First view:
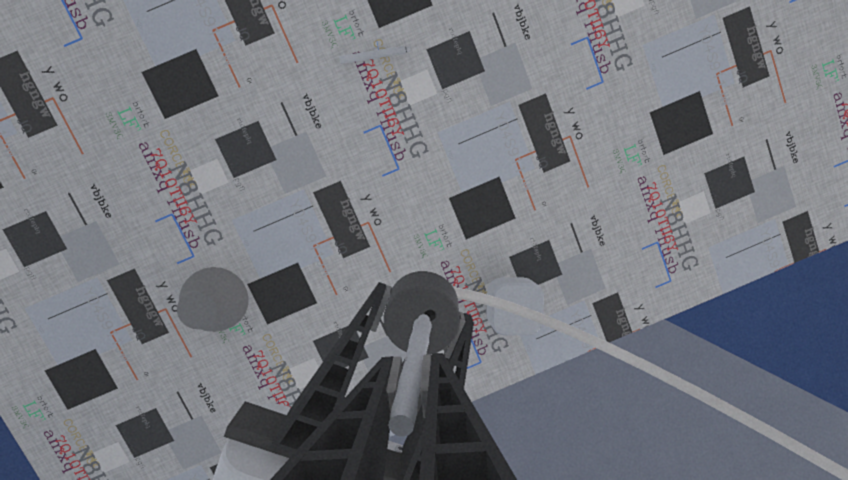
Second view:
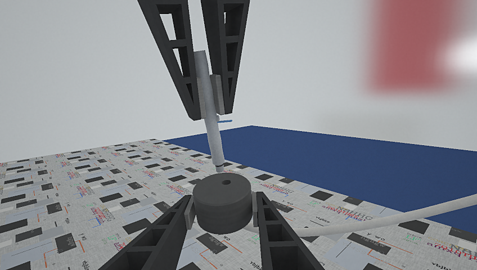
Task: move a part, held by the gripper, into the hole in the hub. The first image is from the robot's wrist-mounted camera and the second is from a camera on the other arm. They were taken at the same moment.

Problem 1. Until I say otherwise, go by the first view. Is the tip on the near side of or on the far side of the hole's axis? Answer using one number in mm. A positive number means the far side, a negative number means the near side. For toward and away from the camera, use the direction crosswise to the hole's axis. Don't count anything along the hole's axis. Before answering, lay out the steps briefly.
The first view: tip at x=423, y=319, hole at x=430, y=315
The second view: tip at x=220, y=170, hole at x=226, y=182
Let g be the gap along the axis, d the offset away from the first view's camera, and s the offset to the right in the first view
s ≈ -2.1 mm
In the first view it looks 1.6 mm out along the axis: 0.44 g + 0.9 d + 0.01 s = 1.6
In the second view it looks 5.8 mm out along the axis: 0.86 g - 0.51 d + 0.09 s = 5.8
Solving: g = 6.2 mm, d = -1.2 mm
Final answer: -1.2
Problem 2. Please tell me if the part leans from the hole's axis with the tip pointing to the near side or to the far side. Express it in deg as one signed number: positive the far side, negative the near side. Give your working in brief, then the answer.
Tip at x=423, y=319
50 mm back along its center line: x=404, y=409
If it were straight, that would be at x=415, y=416
The difference has a component of 5.5 px to the near side
At about 3.59 px/mm, that's 5.5 / 3.59 = 1.5 mm
Its rear end leans asin(1.5 / 50) = 2° that way, so its tip points to the far side
Final answer: 2
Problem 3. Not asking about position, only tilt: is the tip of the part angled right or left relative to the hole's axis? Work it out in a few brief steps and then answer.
Tip at x=423, y=319
50 mm back along its center line: x=404, y=409
If it were straight, that would be at x=415, y=416
The difference has a component of 11.1 px left
At about 4.24 px/mm, that's 11.1 / 4.24 = 2.6 mm
Its rear end leans asin(2.6 / 50) = 3° that way, so its tip points right
Final answer: Right
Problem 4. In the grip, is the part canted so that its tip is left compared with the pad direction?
No
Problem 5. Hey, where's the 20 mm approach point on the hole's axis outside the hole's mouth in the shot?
x=428, y=343
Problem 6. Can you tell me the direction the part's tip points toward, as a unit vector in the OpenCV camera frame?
[0.09, -0.25, 0.97]
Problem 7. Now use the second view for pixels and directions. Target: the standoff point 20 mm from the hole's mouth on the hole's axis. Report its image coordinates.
x=222, y=145
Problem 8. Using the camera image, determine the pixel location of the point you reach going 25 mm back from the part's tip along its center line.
x=211, y=122
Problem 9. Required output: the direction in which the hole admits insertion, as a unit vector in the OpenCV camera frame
[0.08, 0.93, 0.35]
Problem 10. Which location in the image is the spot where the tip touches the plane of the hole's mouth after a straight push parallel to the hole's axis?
x=221, y=181
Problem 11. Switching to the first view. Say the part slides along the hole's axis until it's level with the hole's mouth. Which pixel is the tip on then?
x=424, y=311
